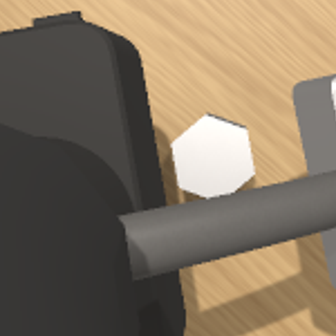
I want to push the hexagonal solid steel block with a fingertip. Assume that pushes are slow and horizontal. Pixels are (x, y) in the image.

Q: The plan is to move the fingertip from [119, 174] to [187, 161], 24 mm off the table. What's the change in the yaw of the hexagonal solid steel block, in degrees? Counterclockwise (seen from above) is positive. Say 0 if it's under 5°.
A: 0
